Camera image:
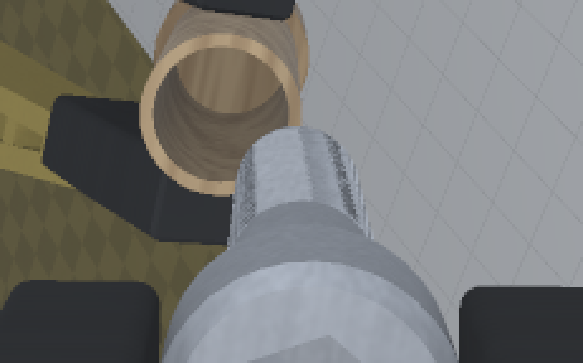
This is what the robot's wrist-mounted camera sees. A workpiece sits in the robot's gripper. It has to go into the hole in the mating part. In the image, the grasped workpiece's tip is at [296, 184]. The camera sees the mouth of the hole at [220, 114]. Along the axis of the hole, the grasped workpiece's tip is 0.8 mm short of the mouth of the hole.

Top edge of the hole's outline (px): [220, 46]
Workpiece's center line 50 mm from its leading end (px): [305, 322]
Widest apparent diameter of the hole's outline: 136 px
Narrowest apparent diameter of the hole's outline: 134 px
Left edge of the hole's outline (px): [153, 114]
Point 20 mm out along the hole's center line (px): [214, 150]
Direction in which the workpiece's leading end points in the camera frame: [0.01, -0.02, 1.00]
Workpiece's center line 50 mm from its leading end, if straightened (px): [305, 322]
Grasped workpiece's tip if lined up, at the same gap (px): [220, 115]
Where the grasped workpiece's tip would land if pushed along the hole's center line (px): [296, 182]

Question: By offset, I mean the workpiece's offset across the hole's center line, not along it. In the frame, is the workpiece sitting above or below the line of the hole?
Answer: Below
